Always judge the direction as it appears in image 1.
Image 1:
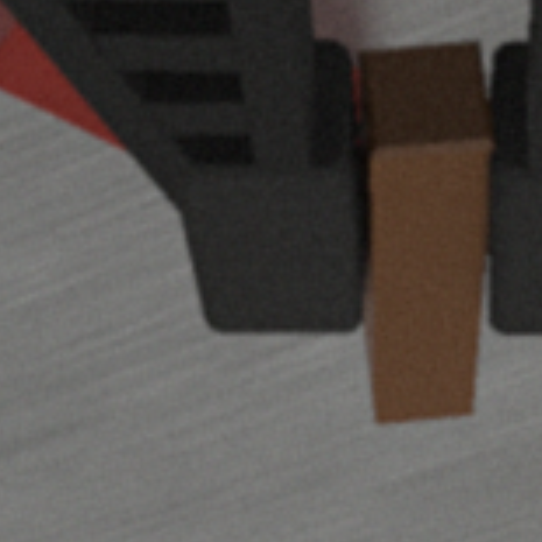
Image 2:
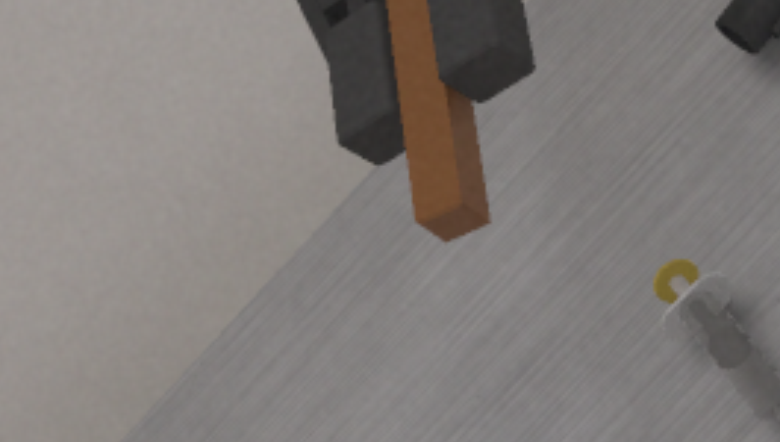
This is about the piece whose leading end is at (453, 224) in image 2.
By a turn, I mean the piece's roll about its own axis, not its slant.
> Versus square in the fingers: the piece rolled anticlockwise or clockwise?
Anticlockwise
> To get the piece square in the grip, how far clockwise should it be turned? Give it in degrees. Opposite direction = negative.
7
